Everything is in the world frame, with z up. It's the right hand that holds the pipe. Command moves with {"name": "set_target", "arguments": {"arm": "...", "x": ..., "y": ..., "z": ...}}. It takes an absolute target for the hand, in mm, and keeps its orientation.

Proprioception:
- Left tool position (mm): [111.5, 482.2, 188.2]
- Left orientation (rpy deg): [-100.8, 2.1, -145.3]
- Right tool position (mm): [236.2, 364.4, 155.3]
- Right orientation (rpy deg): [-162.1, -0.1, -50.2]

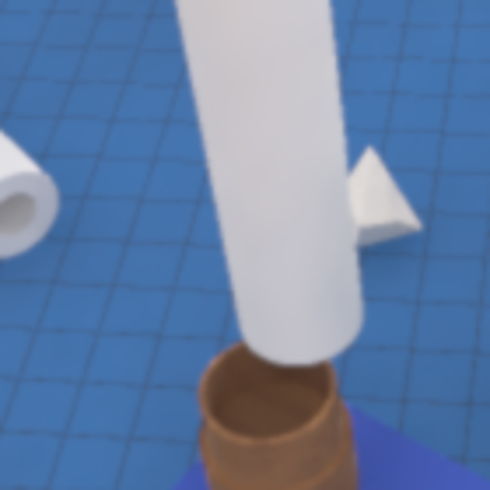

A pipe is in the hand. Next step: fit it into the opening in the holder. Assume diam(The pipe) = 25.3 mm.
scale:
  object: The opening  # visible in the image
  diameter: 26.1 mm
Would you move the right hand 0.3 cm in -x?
{"name": "set_target", "arguments": {"arm": "right", "x": 233.2, "y": 364.4, "z": 155.3}}
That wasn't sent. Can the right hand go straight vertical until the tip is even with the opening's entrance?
{"name": "set_target", "arguments": {"arm": "right", "x": 236.2, "y": 364.4, "z": 148.8}}
